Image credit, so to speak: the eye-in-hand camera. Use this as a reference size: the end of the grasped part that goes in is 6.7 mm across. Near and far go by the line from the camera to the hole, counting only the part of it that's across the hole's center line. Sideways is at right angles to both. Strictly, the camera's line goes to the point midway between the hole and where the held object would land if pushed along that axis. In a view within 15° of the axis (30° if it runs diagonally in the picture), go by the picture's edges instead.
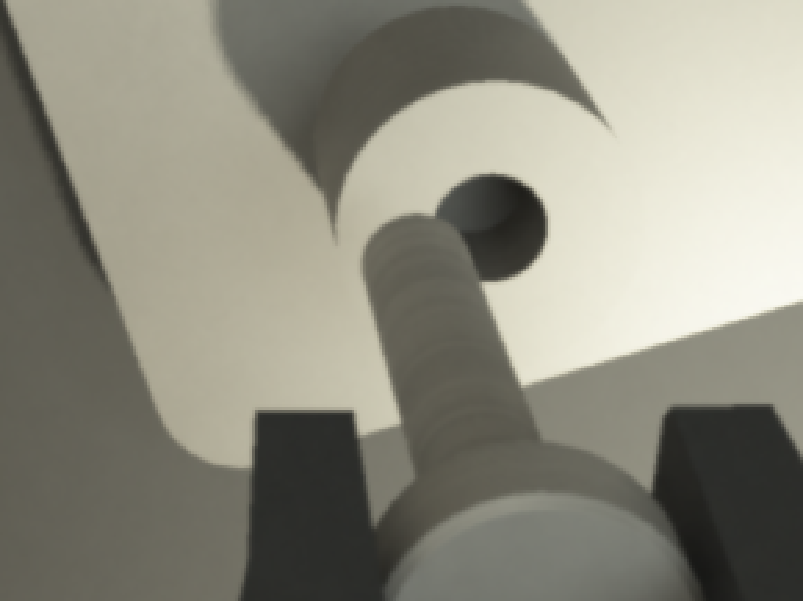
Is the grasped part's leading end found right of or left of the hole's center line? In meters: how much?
0.0053 m left
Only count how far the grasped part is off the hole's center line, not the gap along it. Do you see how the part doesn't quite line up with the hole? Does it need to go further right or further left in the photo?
It needs to go further right.
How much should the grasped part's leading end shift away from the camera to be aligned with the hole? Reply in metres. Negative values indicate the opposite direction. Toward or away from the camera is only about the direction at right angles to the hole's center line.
+0.0043
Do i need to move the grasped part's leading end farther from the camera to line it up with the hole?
yes
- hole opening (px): (490, 228)
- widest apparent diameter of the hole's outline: 117 px
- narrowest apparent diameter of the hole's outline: 108 px
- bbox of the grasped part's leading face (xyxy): [361, 213, 469, 314]
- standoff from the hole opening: 0.0103 m
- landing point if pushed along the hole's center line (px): (393, 198)
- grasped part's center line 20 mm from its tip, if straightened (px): (468, 427)
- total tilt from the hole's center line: 0°
